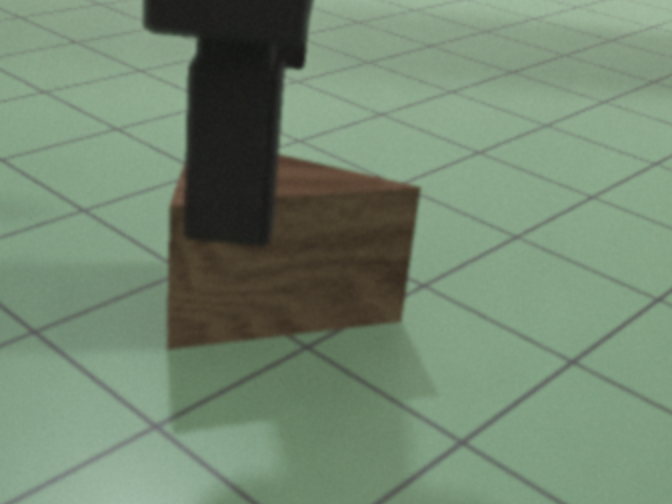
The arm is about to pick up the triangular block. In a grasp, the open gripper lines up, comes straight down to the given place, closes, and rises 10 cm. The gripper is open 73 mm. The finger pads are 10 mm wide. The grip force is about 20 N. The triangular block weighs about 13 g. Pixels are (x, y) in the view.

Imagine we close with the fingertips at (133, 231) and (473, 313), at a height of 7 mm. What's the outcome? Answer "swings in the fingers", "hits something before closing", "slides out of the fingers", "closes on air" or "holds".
holds
